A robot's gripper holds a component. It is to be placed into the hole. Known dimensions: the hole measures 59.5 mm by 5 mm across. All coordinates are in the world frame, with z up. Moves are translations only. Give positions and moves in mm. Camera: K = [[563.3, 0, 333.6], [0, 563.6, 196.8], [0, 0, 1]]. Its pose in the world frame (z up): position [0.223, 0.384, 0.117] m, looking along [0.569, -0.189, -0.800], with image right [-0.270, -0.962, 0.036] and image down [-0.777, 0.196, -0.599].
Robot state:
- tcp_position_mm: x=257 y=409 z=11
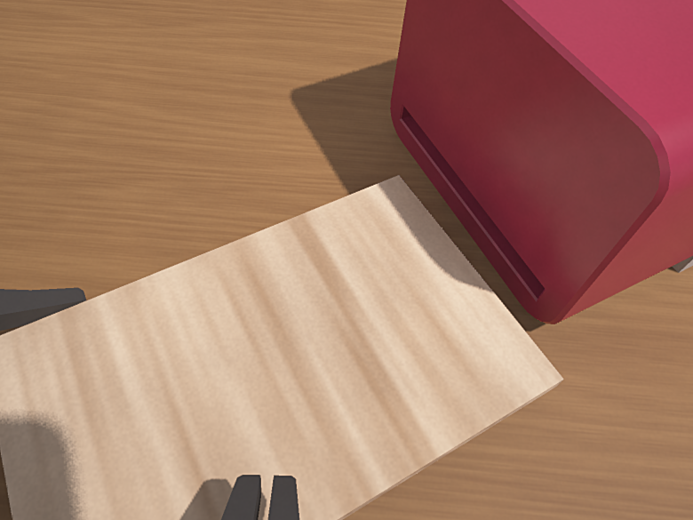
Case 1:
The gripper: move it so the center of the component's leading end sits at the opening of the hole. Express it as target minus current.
x=19 y=-6 z=1
